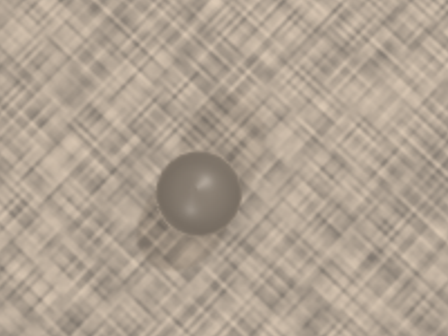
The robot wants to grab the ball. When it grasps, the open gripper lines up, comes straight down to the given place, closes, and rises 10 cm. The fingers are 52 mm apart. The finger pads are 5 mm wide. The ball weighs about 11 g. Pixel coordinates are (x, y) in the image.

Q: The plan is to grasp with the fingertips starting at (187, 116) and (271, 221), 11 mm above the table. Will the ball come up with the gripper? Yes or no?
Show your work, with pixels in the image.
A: Way in: clear.
The fingers overlap it by 16 mm from their tips.
They meet a corner or a slope.
That's too steep for friction to hold.
Answer: No
